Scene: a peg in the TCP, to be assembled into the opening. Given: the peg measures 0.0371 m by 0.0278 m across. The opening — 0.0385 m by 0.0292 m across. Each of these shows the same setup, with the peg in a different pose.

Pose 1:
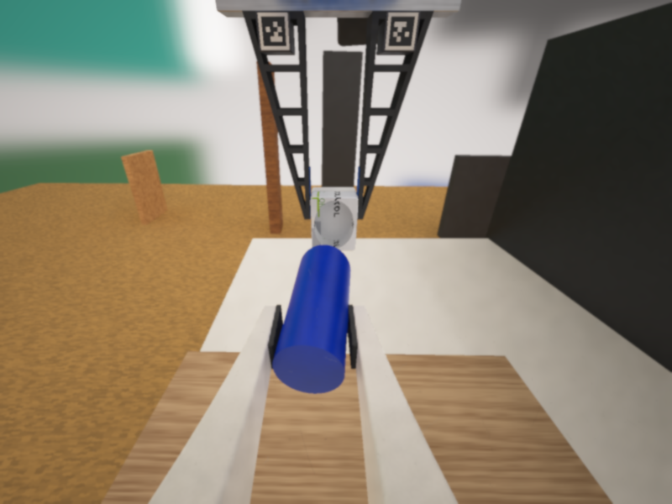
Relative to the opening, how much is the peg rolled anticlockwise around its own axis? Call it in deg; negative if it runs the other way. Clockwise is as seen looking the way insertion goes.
-3
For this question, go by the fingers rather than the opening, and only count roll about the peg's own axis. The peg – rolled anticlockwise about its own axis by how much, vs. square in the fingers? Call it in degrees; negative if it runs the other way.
-3
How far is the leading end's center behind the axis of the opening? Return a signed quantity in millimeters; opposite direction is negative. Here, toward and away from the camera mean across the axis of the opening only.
-1.5
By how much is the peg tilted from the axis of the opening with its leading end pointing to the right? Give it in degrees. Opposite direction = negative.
7
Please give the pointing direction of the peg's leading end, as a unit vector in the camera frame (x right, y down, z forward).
[0.11, -0.63, 0.76]

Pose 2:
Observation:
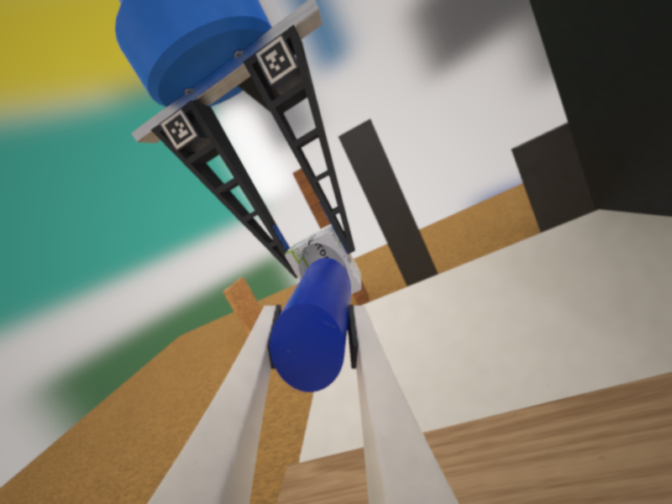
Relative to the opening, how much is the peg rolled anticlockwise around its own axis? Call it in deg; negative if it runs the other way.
-30
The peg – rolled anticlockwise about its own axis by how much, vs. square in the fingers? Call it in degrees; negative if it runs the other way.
-2
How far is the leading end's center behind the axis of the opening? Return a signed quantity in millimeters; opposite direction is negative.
1.5
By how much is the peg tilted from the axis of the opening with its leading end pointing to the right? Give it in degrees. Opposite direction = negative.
1
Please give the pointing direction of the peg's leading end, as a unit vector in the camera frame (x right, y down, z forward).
[0.13, -0.27, 0.95]

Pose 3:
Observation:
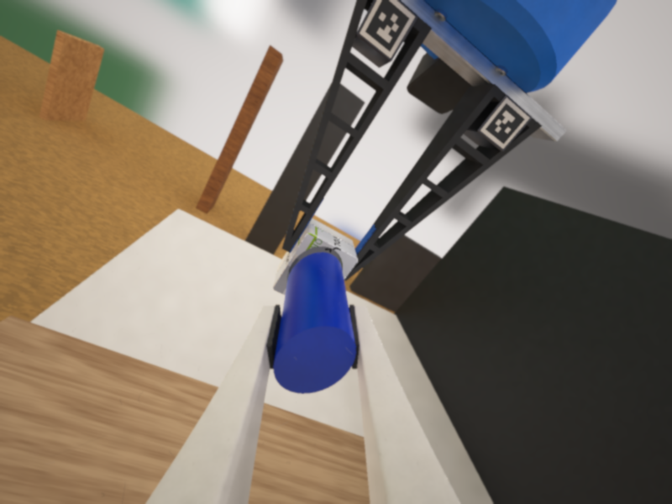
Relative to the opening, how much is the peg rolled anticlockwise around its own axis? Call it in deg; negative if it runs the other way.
0
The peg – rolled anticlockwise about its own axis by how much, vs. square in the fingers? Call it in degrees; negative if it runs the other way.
-31
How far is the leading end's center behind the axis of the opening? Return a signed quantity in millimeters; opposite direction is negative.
-0.1
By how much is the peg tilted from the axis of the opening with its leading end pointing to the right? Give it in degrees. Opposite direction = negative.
0
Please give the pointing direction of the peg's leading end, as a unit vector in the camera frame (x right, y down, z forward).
[-0.03, -0.45, 0.89]

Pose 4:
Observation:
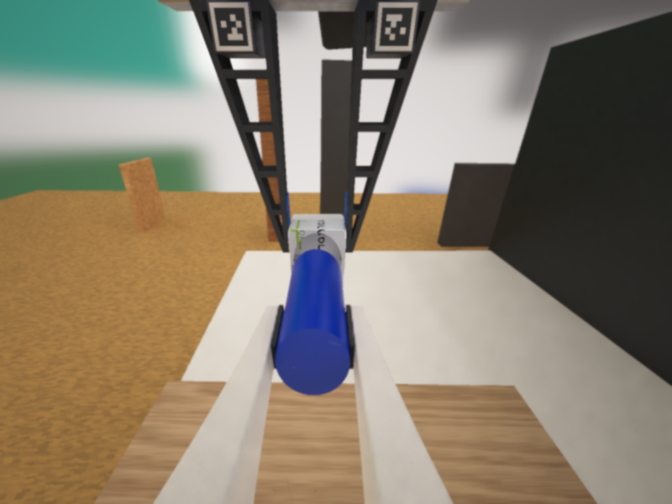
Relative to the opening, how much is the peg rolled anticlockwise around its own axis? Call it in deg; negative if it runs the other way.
0
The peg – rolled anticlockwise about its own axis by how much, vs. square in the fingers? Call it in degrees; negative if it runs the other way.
0
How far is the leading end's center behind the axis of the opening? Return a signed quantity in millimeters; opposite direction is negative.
-0.1
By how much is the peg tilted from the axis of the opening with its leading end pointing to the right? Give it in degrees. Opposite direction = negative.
0
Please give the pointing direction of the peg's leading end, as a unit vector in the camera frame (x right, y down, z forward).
[0.00, -0.49, 0.87]

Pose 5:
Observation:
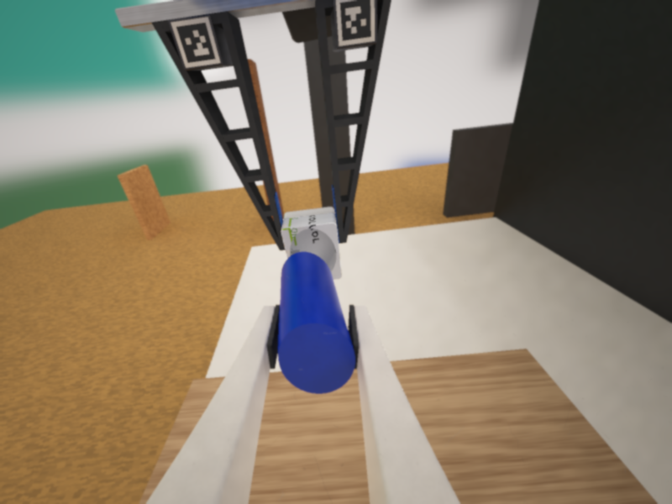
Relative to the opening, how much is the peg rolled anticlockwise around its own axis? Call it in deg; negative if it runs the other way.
9
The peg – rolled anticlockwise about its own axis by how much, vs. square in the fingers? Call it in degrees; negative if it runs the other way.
16
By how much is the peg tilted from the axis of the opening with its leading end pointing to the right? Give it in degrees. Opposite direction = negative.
-5
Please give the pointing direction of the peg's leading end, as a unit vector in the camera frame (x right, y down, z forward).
[-0.12, -0.44, 0.89]

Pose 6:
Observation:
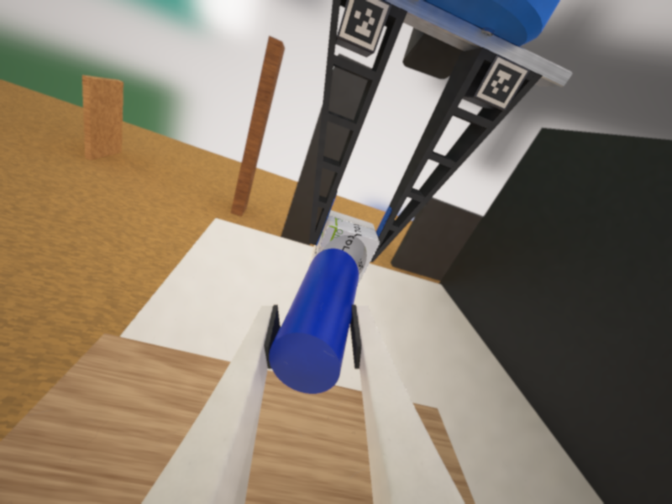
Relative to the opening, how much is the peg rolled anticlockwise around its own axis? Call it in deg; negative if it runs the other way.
10
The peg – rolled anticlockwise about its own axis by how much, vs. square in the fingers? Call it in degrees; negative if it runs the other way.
-9
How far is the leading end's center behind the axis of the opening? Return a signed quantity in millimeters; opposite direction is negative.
-5.1
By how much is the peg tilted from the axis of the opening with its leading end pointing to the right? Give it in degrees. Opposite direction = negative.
13
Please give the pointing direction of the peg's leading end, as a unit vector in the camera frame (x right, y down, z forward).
[0.22, -0.53, 0.82]

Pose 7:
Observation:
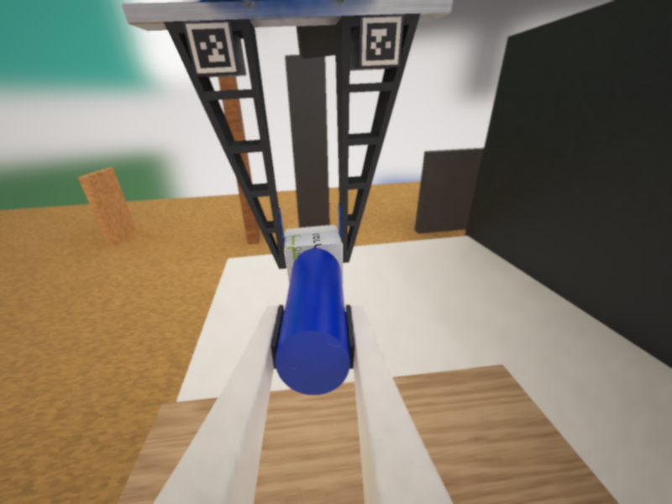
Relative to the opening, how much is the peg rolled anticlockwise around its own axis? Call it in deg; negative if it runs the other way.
-3
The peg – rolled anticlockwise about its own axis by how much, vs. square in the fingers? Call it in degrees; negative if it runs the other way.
0
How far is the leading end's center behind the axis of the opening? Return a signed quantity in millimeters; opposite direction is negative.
-7.5
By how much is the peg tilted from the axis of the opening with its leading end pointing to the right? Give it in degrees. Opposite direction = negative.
6
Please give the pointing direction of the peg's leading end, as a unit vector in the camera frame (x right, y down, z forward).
[0.00, -0.51, 0.86]

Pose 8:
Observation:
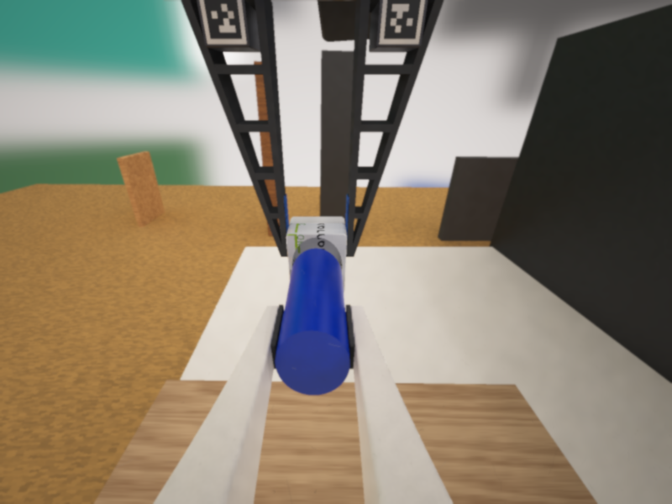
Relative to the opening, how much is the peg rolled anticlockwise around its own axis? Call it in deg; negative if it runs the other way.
0
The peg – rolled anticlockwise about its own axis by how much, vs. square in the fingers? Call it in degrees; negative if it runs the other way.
0
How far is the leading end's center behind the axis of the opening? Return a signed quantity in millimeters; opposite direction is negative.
0.0
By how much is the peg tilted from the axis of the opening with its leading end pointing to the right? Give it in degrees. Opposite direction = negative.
0
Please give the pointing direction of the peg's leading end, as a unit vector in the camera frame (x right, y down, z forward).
[0.00, -0.51, 0.86]
